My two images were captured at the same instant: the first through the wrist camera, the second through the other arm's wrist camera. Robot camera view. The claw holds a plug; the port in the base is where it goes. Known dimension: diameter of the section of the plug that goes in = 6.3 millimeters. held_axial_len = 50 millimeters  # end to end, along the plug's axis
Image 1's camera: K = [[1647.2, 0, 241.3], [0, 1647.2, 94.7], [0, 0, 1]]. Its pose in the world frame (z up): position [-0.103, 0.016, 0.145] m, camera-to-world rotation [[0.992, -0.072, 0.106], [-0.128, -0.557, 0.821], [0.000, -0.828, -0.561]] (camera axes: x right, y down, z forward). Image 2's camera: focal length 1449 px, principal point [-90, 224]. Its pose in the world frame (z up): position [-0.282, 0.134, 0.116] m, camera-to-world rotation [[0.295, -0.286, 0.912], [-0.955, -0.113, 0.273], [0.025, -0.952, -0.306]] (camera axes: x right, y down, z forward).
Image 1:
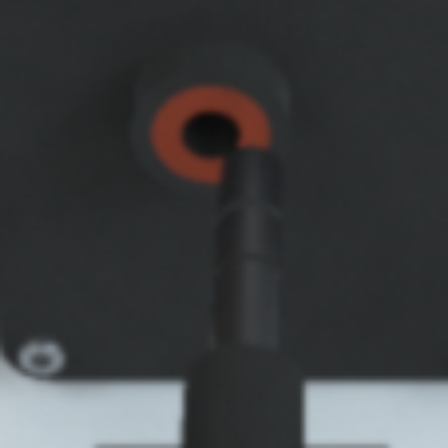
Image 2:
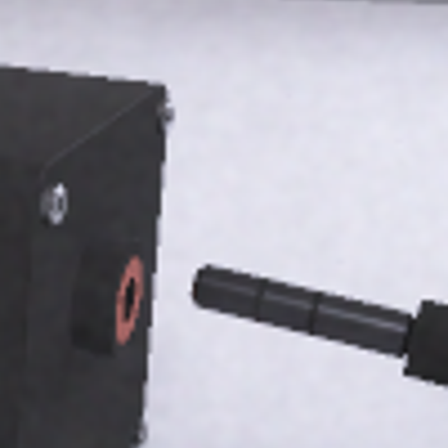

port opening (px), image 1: [210, 135]
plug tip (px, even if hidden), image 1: [251, 163]
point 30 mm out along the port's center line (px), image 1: [205, 324]
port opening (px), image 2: [128, 299]
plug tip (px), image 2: [195, 284]
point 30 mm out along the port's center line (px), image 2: [345, 337]
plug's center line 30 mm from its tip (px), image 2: [413, 337]
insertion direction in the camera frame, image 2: [-0.91, -0.15, 0.39]
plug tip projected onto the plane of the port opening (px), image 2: [138, 274]
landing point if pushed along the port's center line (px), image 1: [251, 116]
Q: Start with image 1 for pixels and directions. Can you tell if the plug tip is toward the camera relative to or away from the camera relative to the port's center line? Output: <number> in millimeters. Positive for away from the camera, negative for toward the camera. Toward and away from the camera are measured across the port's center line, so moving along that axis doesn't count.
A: -2.5
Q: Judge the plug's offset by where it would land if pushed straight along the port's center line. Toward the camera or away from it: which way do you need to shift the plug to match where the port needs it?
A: Away
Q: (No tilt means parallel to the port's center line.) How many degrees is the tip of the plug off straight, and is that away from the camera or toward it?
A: 4°, toward the camera
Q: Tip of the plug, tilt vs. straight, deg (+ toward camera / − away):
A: 4°
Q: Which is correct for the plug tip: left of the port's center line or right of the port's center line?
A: right
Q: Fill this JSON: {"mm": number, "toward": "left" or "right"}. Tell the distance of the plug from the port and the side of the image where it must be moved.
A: {"mm": 4.3, "toward": "left"}
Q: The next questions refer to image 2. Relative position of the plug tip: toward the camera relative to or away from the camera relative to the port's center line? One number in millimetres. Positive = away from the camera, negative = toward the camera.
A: +3.2
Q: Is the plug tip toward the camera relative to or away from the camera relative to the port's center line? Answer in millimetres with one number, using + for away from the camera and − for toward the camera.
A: +3.2
